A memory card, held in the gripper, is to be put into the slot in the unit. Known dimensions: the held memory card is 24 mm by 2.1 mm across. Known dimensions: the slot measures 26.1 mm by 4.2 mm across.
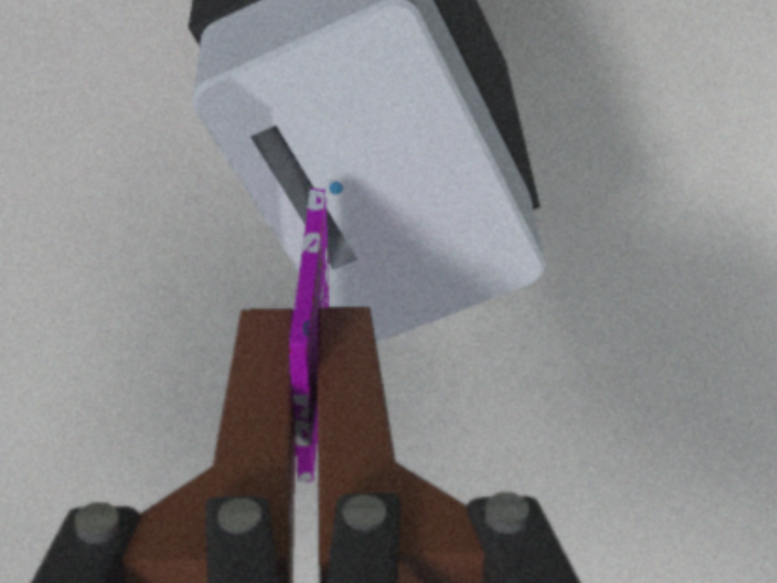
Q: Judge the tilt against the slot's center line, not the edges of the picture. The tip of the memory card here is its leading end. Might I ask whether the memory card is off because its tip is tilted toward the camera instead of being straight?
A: Yes
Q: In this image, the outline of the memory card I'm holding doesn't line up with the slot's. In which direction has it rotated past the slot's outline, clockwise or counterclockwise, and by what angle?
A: Clockwise, 25°.
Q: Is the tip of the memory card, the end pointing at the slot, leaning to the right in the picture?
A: Yes
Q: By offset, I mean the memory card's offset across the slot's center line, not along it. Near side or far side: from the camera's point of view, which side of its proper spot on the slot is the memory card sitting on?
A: Far side
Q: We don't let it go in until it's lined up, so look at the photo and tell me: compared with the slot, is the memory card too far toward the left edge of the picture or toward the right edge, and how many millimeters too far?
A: Toward the right edge, 2 mm
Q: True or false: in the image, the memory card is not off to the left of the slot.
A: True
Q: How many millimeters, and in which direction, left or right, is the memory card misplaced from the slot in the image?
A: 2 mm, right
